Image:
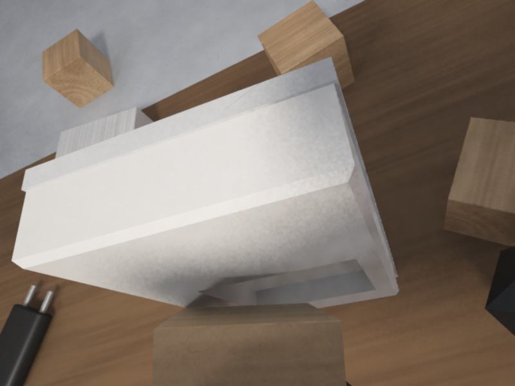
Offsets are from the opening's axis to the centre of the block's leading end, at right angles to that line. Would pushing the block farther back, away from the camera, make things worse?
No
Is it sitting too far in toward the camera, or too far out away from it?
Too far in toward the camera
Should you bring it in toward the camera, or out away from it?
Out away from it
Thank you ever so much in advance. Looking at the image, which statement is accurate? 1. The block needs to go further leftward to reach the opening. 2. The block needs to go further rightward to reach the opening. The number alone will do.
2
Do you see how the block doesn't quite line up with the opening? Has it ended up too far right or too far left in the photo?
It's ended up too far left.
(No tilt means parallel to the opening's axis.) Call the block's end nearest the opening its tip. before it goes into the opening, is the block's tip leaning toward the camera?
yes
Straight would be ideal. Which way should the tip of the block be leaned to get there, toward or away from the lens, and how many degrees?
Away from the lens, 16°
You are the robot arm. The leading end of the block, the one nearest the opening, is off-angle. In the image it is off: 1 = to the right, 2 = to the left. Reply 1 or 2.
1
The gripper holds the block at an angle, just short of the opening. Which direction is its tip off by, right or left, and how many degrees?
Right, 4 degrees
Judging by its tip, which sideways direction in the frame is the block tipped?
Right
